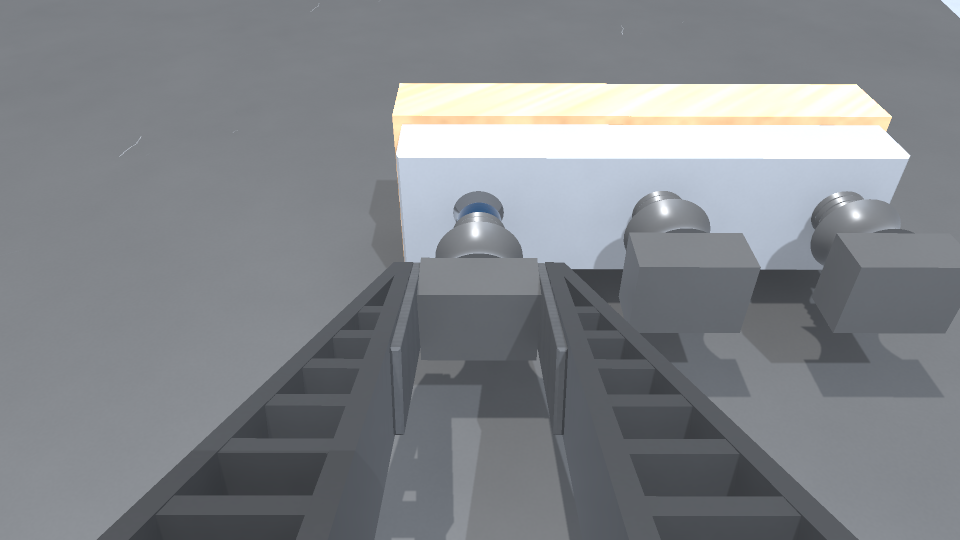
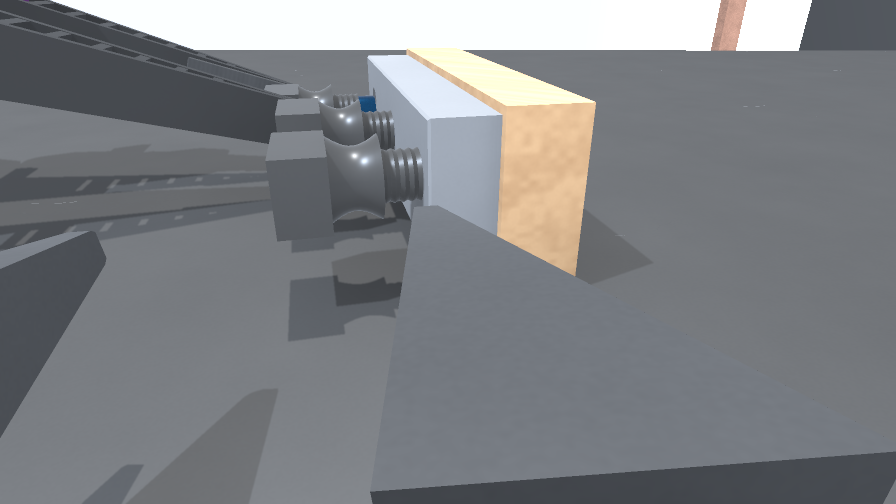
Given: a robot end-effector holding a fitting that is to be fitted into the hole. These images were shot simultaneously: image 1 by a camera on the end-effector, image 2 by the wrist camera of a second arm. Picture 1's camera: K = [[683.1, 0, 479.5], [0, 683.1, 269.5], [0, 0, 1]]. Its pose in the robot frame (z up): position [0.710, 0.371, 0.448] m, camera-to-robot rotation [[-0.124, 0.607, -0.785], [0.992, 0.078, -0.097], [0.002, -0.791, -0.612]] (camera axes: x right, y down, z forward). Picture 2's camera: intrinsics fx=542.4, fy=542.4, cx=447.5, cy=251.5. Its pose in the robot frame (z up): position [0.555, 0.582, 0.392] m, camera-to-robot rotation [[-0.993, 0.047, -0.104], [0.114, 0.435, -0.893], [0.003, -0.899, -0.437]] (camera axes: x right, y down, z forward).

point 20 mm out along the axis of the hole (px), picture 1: (478, 258)
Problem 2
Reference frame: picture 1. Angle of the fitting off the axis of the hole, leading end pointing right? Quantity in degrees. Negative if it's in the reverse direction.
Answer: 0.0
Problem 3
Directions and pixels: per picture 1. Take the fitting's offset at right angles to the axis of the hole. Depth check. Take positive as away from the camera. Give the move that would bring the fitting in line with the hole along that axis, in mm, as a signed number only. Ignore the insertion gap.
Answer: -2
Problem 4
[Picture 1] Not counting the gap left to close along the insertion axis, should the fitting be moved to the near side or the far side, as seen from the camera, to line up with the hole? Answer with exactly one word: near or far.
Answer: near
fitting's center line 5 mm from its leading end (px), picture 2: (362, 110)
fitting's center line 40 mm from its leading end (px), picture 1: (478, 321)
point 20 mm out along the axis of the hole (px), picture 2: (325, 106)
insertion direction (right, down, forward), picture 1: [0.00, -0.61, 0.79]
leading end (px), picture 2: (374, 110)
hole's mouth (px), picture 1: (478, 212)
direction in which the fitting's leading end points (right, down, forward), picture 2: [0.97, -0.10, 0.21]
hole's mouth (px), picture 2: (374, 104)
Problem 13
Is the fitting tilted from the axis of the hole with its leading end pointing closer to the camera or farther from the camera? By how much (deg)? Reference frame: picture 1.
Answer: 0.0 degrees
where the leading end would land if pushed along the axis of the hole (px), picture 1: (479, 219)
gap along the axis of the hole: 0 mm
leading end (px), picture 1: (479, 220)
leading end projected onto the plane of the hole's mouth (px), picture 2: (375, 110)
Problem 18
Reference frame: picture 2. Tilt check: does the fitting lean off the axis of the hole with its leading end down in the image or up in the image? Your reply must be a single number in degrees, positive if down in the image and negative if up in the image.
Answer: 0.0
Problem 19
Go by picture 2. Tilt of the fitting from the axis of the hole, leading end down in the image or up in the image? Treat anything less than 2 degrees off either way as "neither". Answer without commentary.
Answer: neither
